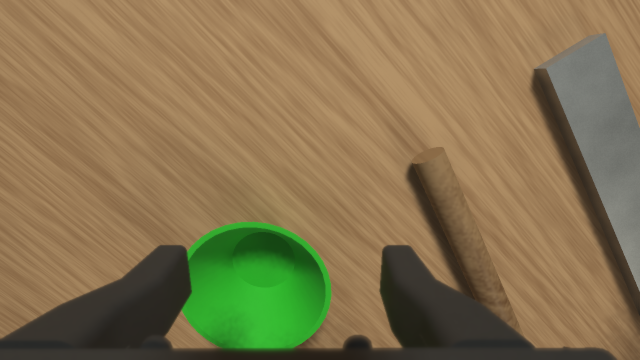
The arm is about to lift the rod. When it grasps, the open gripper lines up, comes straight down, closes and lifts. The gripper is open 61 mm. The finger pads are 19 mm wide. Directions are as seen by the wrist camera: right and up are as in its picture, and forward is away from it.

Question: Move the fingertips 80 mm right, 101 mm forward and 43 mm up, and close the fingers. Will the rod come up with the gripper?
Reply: No

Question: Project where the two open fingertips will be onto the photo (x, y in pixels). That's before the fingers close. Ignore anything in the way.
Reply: (382, 156) and (481, 156)

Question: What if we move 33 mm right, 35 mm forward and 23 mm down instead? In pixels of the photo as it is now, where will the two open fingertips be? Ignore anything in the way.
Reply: (299, 304) and (444, 304)

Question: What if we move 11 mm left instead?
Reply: (155, 271) and (347, 271)

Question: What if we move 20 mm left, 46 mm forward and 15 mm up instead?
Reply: (183, 211) and (317, 211)
